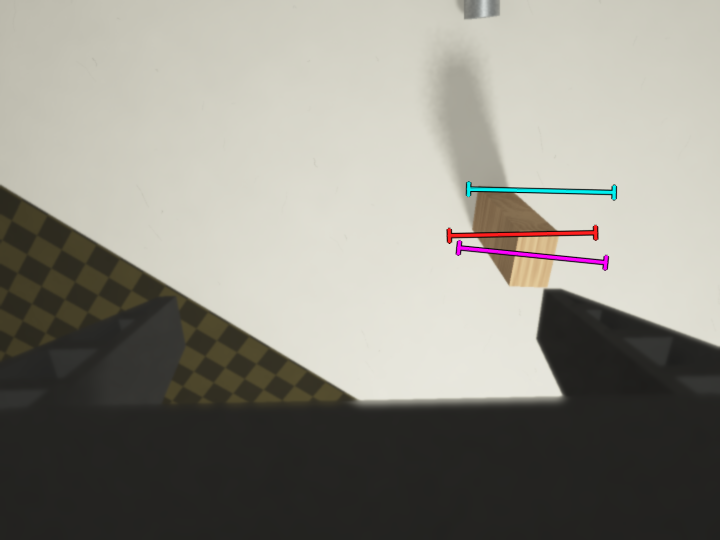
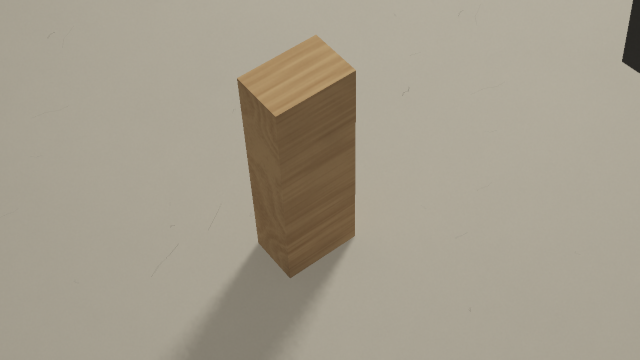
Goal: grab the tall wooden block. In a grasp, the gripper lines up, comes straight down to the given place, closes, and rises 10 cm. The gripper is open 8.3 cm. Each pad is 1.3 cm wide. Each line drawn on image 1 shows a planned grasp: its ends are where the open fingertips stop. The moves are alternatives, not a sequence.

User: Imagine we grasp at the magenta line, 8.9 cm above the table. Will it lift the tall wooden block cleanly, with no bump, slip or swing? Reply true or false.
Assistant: true

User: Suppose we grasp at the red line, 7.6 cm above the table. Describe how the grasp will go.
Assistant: It's held firmly, and lifts cleanly.
